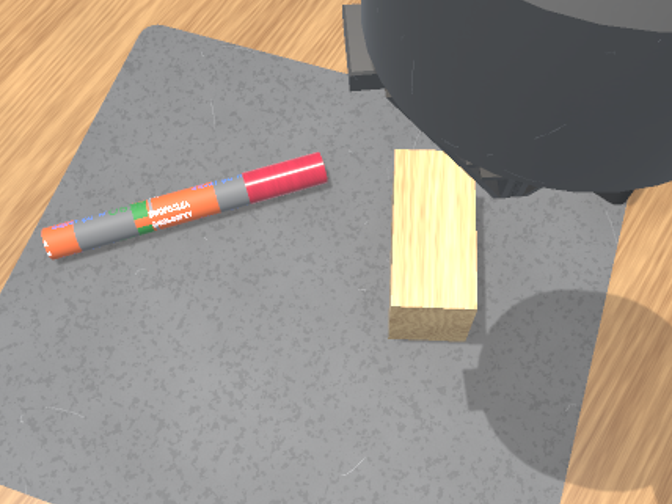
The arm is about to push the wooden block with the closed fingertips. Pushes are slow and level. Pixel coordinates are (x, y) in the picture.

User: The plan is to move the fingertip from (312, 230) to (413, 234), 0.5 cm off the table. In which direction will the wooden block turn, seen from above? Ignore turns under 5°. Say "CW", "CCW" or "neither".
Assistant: CW
